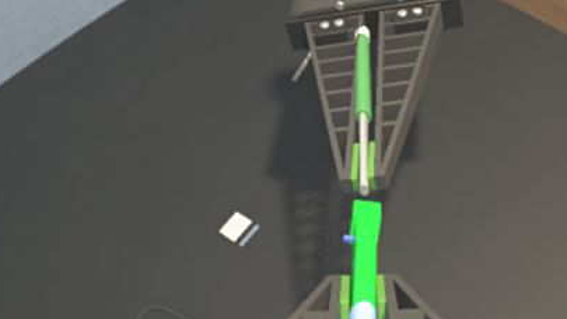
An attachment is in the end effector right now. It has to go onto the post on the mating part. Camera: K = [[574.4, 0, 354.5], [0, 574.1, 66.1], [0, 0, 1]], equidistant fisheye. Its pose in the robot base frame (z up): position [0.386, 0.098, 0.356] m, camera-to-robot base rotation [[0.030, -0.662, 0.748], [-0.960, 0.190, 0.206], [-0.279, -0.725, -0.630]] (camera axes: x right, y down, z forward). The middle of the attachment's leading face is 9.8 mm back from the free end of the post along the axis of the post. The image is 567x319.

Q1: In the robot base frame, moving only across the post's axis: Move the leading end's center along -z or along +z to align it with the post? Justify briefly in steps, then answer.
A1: Move right ≈ -0.3 mm, along [0.03, -0.97, -0.26]
Move to the far side ≈ -3.2 mm, along [-0.15, 0.25, -0.96]
z: -0.3 × -0.26 + -3.2 × -0.96 = 3.2 mm
=> +z
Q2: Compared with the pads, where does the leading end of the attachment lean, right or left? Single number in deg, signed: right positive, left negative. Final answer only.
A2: 2
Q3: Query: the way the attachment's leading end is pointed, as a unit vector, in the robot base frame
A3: [0.91, 0.11, -0.41]
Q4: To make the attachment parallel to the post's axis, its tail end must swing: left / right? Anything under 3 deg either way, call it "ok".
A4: ok
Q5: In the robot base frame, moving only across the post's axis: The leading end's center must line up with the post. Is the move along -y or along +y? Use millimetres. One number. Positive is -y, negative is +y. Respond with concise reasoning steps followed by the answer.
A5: Move right ≈ -0.3 mm, along [0.03, -0.97, -0.26]
Move to the far side ≈ -3.2 mm, along [-0.15, 0.25, -0.96]
y: -0.3 × -0.97 + -3.2 × 0.25 = -0.5 mm
=> 0.5
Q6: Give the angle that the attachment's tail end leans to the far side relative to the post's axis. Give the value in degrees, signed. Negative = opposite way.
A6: -16
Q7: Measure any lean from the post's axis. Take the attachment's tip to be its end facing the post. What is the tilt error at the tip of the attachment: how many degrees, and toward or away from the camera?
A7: 16° away from the camera
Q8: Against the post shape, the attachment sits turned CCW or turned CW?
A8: CW
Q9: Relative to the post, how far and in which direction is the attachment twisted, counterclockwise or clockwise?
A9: It's twisted 18° clockwise.
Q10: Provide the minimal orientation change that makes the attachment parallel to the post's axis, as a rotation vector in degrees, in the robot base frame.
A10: [1, -16, -3]
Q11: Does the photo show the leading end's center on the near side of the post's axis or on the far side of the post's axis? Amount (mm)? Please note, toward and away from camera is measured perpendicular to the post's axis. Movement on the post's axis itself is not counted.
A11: Far side, 3.2 mm
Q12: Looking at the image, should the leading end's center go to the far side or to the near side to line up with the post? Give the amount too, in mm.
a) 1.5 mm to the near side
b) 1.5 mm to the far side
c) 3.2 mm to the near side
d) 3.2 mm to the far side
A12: c
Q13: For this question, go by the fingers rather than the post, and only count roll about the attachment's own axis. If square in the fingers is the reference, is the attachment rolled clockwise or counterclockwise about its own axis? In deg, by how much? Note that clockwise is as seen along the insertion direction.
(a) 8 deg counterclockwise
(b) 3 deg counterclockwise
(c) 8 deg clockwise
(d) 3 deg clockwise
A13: c
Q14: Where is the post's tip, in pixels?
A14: (364, 190)
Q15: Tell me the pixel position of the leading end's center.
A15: (365, 215)
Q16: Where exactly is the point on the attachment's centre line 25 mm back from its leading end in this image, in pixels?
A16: (364, 255)
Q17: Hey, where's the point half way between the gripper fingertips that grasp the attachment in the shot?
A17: (362, 285)
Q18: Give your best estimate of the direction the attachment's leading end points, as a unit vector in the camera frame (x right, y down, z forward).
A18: [0.03, -0.28, 0.96]
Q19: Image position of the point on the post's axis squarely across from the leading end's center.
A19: (364, 209)
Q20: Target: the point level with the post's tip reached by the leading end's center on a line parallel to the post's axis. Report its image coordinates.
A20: (365, 196)
